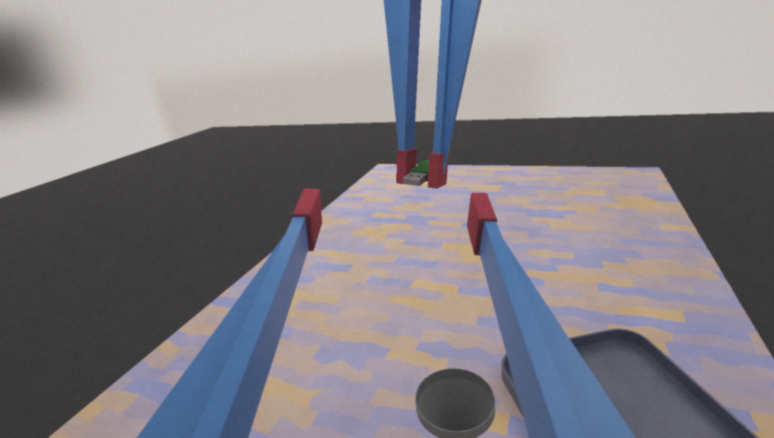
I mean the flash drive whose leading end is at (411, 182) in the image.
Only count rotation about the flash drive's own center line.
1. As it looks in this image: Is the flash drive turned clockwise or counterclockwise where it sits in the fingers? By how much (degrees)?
0.5° counterclockwise
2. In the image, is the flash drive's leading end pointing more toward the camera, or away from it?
Toward
